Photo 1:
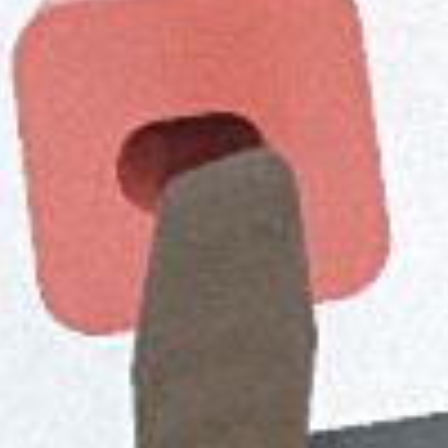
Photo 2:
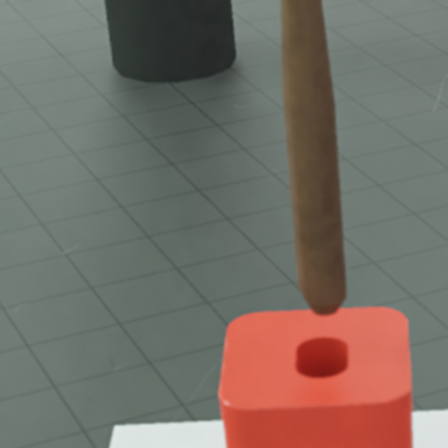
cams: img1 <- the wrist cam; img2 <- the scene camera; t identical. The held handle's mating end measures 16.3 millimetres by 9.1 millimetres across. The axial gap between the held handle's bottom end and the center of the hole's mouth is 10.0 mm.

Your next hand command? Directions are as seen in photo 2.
Roll the held handle 11.9° clockwise, as seen from its back end. Move the held handle 1 mm left and 4 mm closer to the camera. Then guide it straight in.
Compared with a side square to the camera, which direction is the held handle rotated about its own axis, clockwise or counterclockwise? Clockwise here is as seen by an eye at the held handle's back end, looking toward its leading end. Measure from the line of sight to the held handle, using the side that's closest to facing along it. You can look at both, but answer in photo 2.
Counterclockwise
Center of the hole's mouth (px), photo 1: (192, 163)
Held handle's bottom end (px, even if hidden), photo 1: (227, 190)
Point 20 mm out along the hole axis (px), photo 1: (187, 215)
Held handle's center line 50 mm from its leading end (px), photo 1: (224, 375)
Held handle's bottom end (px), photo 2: (323, 305)
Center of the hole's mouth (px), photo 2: (322, 357)
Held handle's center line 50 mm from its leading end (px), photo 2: (306, 75)
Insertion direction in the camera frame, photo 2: [0.03, 0.84, 0.54]
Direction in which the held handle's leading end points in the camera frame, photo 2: [0.03, 0.84, 0.54]
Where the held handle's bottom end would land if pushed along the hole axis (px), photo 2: (326, 347)
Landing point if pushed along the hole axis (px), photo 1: (228, 165)
